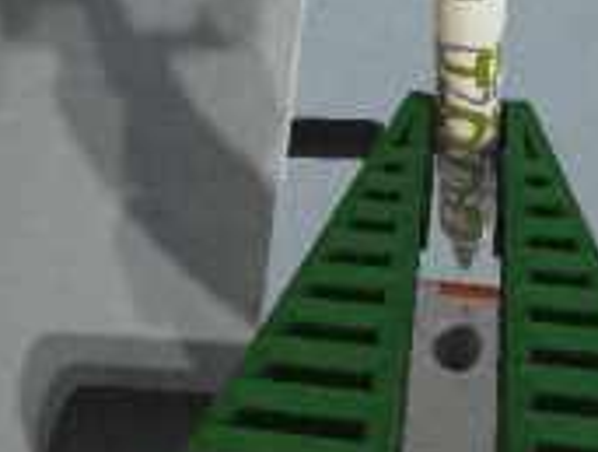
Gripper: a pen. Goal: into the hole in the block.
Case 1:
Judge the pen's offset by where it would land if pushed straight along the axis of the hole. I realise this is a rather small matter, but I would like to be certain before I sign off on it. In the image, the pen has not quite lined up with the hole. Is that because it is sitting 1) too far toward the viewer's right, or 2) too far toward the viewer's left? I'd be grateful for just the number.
1
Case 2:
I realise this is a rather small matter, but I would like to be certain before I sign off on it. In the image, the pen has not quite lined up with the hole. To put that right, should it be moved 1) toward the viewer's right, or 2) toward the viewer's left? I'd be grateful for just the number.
2
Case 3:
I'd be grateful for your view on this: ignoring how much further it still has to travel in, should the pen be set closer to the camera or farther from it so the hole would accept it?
closer
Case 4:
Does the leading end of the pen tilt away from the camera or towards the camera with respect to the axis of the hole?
away
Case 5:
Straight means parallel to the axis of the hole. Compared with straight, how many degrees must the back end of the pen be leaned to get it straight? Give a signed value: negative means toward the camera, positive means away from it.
+6.9°
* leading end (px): (465, 274)
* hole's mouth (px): (456, 344)
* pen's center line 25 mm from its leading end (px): (465, 210)
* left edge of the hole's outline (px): (431, 343)
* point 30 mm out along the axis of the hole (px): (457, 261)
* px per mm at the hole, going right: 5.0
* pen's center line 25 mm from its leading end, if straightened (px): (467, 194)
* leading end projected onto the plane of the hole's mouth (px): (463, 338)
